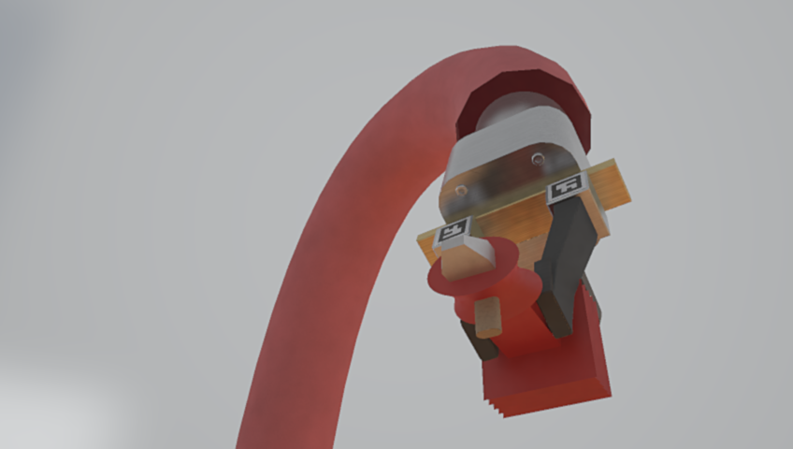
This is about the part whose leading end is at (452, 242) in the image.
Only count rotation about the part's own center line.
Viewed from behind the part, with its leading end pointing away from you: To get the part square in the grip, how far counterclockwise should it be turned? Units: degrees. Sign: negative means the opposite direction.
-5
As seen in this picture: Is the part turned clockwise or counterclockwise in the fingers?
clockwise
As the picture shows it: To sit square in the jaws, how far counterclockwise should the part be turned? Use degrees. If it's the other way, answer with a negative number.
+5
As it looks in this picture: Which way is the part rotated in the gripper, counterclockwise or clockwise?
clockwise
